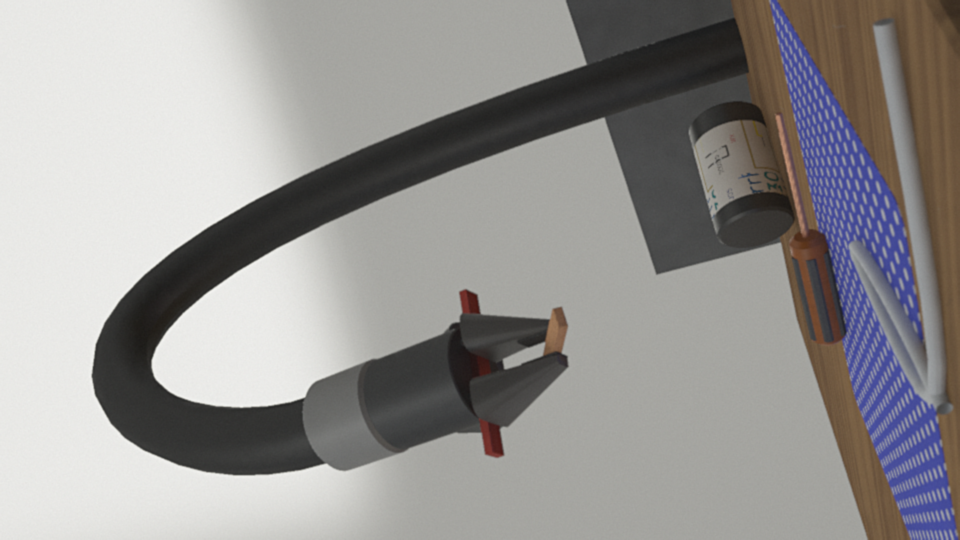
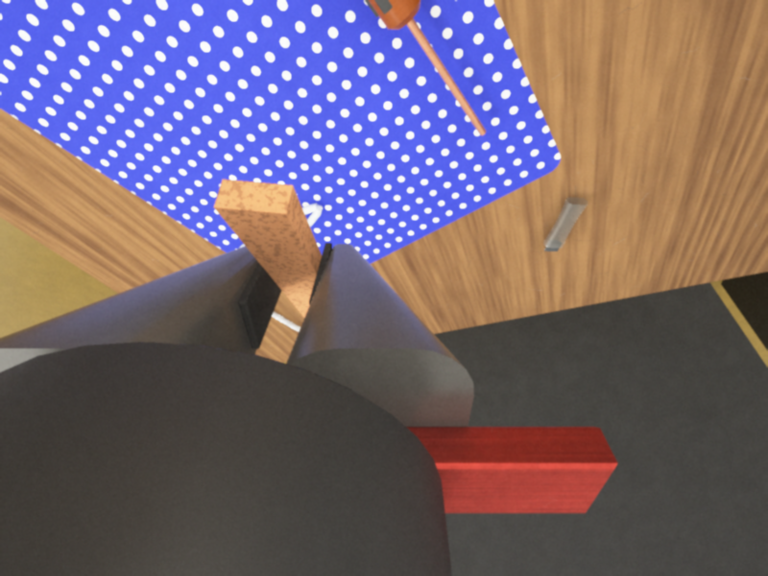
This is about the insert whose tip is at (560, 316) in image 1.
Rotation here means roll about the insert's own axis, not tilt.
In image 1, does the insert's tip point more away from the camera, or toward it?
Toward
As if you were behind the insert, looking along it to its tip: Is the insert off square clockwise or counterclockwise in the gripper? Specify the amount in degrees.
Clockwise, 6°
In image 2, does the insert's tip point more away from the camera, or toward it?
Away
